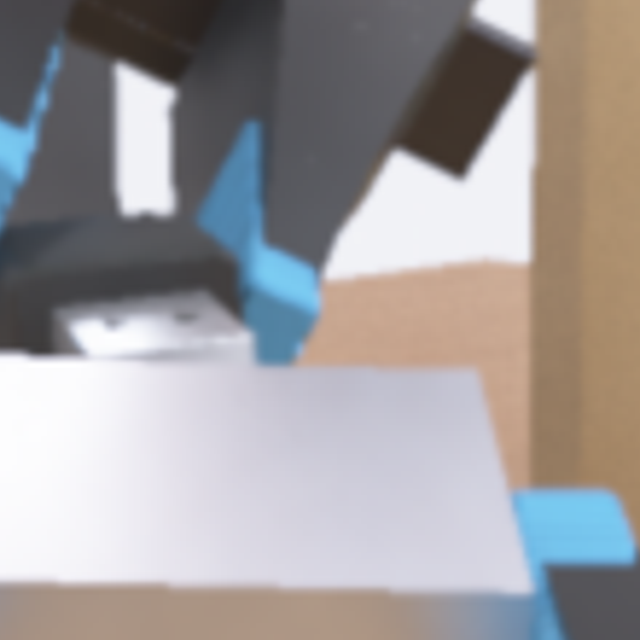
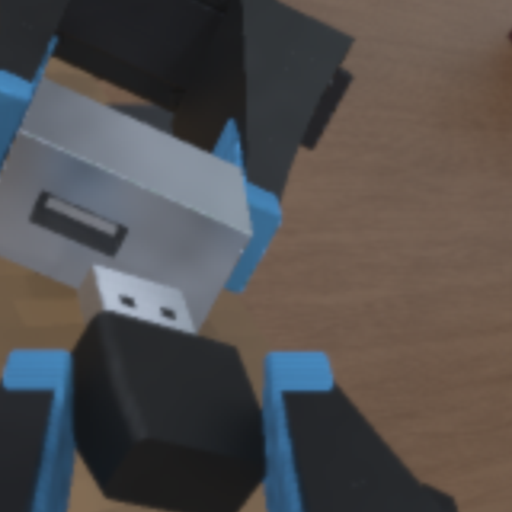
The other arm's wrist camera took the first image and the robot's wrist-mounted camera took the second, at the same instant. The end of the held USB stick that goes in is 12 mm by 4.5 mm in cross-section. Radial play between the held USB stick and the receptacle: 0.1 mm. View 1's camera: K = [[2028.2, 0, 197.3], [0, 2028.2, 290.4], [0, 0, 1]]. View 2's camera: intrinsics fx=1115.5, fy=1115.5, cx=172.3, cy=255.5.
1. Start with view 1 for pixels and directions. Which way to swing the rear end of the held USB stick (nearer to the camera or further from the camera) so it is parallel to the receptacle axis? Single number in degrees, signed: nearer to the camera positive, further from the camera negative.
+7
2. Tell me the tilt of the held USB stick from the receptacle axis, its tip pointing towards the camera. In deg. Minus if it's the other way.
+7
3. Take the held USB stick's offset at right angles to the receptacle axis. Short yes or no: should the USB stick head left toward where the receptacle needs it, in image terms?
No
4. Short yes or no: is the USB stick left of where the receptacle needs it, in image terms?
Yes
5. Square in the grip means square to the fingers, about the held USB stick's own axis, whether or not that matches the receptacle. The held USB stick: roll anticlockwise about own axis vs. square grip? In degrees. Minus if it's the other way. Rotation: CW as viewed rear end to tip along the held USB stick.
-29
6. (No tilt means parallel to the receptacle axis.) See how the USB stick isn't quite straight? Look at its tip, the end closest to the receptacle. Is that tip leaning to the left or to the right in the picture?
Right
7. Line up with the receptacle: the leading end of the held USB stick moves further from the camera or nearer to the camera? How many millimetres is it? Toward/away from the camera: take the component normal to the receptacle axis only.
0.7 mm further
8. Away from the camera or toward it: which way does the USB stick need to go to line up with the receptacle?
away
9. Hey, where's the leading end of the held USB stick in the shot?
(174, 375)
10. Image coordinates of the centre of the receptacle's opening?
(283, 484)
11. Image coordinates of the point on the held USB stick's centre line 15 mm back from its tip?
(120, 316)
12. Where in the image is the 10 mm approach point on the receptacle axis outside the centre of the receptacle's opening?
(280, 413)
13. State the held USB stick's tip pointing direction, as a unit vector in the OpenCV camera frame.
[0.28, 0.26, -0.92]
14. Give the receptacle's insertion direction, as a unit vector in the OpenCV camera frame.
[-0.02, 0.39, -0.92]
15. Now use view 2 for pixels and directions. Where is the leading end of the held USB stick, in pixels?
(129, 290)
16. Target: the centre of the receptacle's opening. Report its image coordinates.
(78, 224)
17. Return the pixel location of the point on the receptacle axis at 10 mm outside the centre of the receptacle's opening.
(72, 255)
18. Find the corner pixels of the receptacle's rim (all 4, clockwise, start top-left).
(41, 189), (129, 228), (114, 258), (27, 220)
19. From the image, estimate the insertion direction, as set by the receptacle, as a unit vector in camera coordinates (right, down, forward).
[0.00, -0.40, 0.92]
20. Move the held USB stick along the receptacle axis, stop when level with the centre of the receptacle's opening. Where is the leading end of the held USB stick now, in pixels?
(133, 243)
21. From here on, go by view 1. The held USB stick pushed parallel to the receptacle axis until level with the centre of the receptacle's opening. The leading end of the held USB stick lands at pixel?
(167, 472)
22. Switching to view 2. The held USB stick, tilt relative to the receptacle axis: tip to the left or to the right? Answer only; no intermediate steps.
Left
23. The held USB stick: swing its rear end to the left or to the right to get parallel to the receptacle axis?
Left
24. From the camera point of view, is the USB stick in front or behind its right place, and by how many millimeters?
Behind, 1.6 mm
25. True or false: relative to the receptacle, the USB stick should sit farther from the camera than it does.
False
